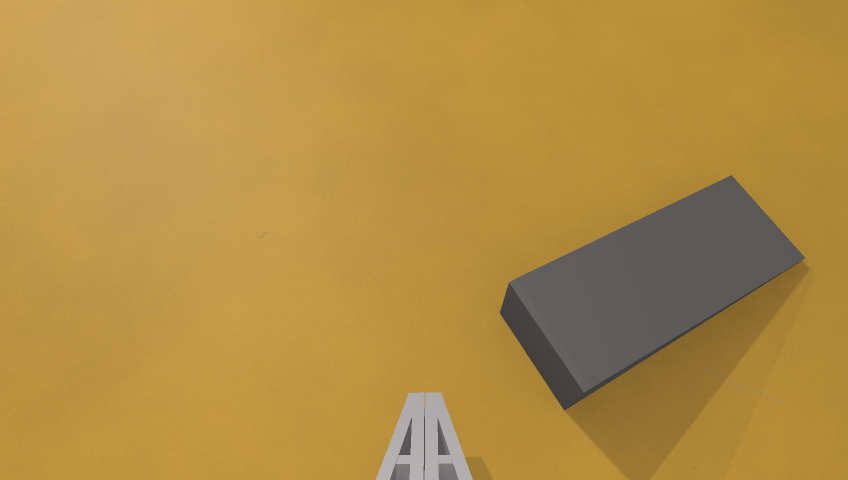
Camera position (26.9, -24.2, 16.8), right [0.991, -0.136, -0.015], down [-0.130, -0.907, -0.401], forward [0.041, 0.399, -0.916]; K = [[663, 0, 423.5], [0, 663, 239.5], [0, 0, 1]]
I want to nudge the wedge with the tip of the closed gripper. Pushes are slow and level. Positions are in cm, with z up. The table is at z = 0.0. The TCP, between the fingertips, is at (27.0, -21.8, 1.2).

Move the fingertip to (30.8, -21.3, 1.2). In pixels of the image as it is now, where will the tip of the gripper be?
(580, 368)

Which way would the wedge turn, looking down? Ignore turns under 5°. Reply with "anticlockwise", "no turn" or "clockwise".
anticlockwise
